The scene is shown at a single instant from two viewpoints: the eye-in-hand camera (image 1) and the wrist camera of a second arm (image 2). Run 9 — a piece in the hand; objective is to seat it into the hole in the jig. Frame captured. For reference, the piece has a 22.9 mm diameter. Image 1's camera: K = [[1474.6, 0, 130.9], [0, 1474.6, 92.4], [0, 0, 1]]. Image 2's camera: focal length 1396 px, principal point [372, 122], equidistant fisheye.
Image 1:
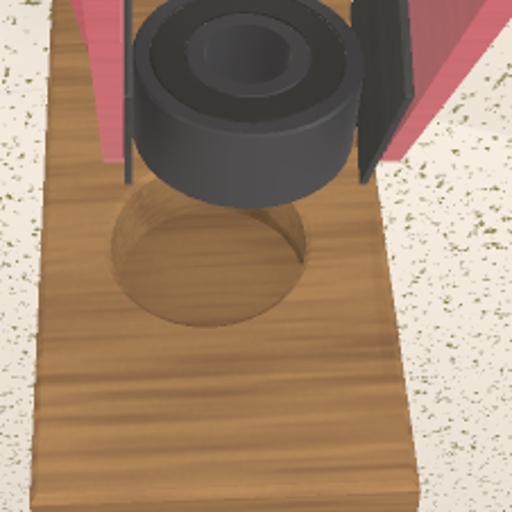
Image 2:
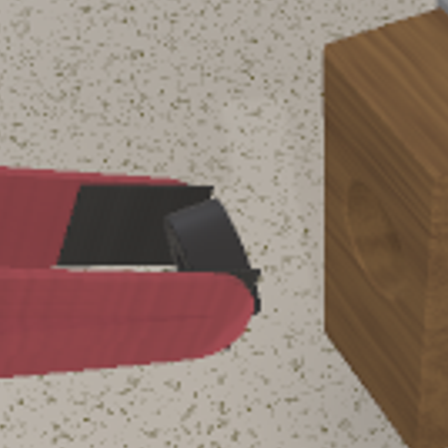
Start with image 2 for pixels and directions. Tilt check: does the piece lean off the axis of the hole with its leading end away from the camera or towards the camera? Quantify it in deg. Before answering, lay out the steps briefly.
If it were straight, the piece would be seen about 74° from end-on
It's seen about 81° from end-on
Its tail end leans 81 - 74 = 7° away from the camera, so its leading end points towards the camera
Answer: 7 degrees towards

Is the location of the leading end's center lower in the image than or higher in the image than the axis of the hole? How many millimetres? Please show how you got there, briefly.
Leading end at [236, 255], hole at [373, 240]
Gap along the axis ≈ 26.5 mm
Pushed straight in, it lands at [362, 208]
Its miss has a component of 33.5 px up in the image
Scale that way ≈ 5.23 px/mm
Offset = 33.5 / 5.23 = 6.4 mm
Answer: 6.4 mm higher

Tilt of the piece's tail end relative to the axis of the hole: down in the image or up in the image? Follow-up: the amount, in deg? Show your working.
Leading end at [236, 255]
10 mm back along its center line: [185, 274]
If it were straight, that would be at [186, 274]
The difference has a component of 0.3 px down in the image
At about 5.47 px/mm, that's 0.3 / 5.47 = 0.1 mm
Its tail end leans asin(0.1 / 10) = 1° that way, so its leading end points up in the image
Answer: 1 degree down
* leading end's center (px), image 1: [242, 125]
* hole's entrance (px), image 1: [207, 238]
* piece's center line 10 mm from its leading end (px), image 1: [247, 54]
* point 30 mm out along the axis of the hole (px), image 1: [196, 71]
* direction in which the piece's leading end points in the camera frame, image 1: [0.00, 0.72, 0.69]
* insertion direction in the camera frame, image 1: [0.08, 0.65, 0.75]
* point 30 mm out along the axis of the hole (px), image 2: [230, 295]
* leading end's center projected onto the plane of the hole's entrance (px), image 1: [246, 269]
